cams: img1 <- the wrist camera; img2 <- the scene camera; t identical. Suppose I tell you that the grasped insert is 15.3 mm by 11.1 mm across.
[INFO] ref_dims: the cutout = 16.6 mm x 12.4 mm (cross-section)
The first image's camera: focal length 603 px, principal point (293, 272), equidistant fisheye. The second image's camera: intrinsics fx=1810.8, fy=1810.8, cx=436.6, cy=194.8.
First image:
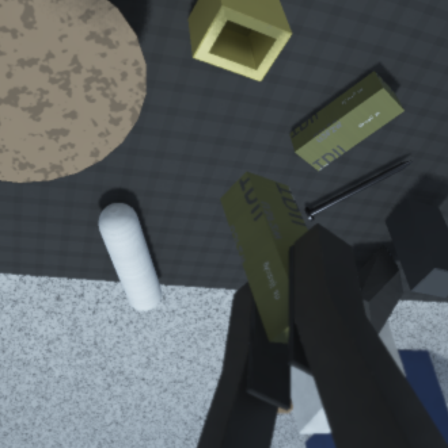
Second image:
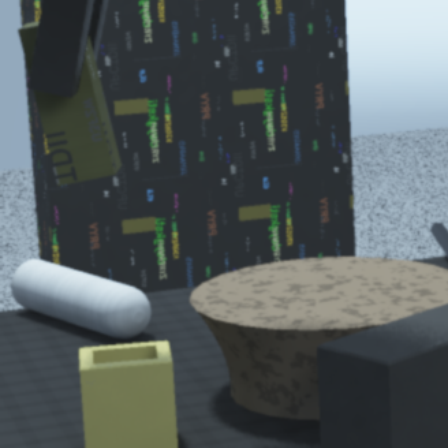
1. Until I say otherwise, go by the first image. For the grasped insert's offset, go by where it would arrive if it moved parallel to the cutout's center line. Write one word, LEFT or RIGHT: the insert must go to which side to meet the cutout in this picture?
RIGHT

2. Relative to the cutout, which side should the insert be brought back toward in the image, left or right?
Right

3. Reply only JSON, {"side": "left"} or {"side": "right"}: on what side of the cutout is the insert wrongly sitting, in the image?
{"side": "left"}

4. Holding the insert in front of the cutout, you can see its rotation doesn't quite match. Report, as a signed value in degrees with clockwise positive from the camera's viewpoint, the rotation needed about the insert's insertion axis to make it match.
-11 degrees

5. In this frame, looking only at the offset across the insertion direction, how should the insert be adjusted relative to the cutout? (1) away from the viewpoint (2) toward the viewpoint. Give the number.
2

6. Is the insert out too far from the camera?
Yes

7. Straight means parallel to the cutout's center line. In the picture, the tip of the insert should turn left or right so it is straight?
right

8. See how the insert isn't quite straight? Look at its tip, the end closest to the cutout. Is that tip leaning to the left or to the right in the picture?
Left

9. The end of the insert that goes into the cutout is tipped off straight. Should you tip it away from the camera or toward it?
away

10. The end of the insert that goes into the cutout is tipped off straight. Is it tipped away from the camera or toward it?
toward

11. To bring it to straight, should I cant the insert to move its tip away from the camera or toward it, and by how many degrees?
Tip away from the camera, 7°
